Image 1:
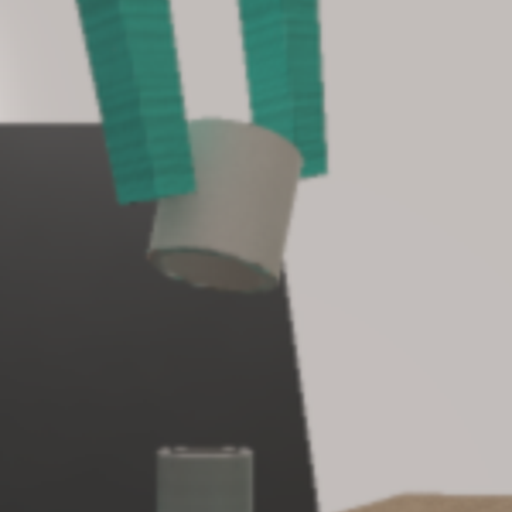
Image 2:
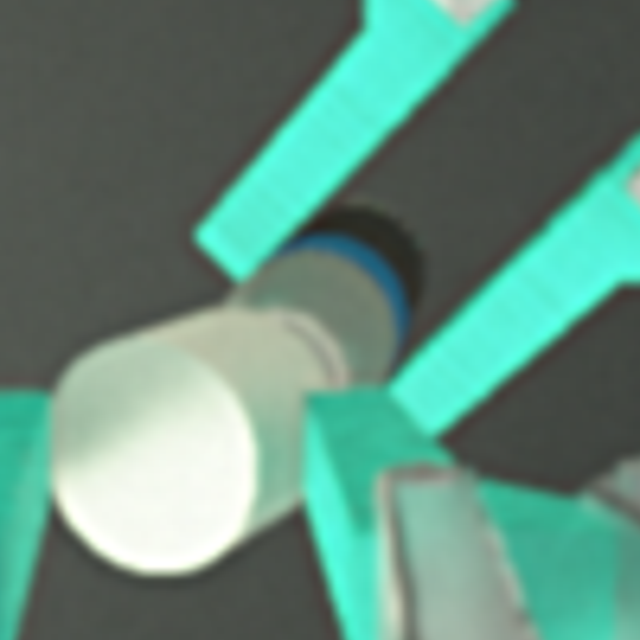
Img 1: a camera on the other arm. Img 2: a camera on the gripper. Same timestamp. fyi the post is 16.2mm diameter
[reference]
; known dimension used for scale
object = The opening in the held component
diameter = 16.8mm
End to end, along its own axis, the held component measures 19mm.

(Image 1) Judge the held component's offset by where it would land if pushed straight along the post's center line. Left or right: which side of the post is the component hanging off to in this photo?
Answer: right
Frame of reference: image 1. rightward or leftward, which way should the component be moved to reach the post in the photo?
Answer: leftward
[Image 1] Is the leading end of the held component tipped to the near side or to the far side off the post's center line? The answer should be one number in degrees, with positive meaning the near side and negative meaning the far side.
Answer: 11
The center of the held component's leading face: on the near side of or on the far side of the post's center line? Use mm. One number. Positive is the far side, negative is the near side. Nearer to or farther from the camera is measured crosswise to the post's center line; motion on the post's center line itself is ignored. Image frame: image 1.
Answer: -1.7
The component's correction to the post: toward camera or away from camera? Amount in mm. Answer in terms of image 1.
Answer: Away from camera, 1.7 mm.
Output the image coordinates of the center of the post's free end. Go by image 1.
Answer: (204, 451)
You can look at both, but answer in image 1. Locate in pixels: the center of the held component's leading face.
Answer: (212, 272)
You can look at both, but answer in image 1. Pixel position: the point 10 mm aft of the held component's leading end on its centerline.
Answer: (225, 209)
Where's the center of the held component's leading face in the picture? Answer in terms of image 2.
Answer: (238, 414)
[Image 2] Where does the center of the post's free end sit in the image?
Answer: (277, 378)
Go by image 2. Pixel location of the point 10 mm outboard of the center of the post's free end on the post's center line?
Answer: (264, 396)
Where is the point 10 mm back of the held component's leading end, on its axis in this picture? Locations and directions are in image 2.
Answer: (193, 435)
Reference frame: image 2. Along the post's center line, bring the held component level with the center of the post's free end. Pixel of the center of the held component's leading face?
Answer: (280, 360)
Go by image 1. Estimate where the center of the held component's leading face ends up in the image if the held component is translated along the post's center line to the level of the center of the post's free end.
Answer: (212, 451)
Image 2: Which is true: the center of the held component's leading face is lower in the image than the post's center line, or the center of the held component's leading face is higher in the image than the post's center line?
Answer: Higher
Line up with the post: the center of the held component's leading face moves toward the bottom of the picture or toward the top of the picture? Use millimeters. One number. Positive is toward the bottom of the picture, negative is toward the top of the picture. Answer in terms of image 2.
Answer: 2.1
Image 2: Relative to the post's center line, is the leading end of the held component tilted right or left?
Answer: Right
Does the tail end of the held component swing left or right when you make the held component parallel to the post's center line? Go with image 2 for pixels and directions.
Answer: Right
